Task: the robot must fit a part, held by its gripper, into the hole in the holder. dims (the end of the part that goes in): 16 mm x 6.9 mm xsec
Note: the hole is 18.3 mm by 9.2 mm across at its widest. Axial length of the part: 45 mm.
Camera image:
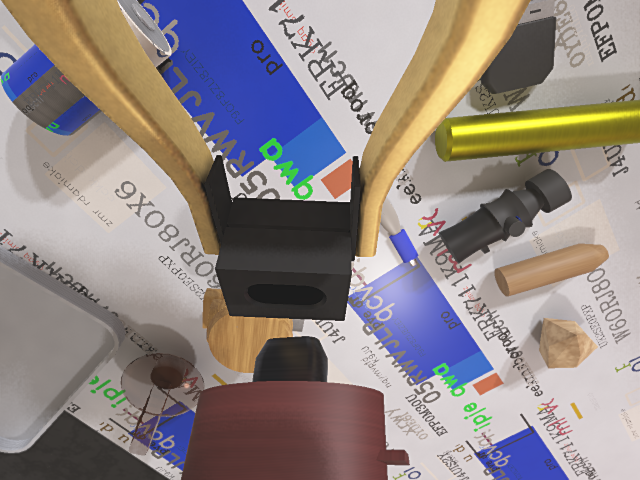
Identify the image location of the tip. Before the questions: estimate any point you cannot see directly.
(292, 341)
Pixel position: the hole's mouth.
(285, 297)
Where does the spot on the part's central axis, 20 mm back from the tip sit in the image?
(283, 444)
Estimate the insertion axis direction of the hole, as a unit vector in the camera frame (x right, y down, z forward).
[0.03, -0.76, 0.65]
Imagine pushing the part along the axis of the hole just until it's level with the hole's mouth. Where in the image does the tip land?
(296, 296)
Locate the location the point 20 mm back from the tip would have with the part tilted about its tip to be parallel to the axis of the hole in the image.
(284, 442)
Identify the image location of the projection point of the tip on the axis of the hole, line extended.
(280, 341)
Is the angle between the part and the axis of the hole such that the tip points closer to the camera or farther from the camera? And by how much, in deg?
closer, 5.2°
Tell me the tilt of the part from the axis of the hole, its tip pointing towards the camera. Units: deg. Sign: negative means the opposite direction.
5.2
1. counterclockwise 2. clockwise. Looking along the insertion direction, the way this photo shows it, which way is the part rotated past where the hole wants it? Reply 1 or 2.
1
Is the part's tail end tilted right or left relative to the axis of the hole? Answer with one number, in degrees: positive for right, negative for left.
-0.1
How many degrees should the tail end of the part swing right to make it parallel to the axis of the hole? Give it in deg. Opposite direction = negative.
0.1
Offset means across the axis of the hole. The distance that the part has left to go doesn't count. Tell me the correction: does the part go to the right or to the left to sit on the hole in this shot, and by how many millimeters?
To the left, 2.7 millimeters
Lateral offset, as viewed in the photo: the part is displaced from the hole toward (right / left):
Right
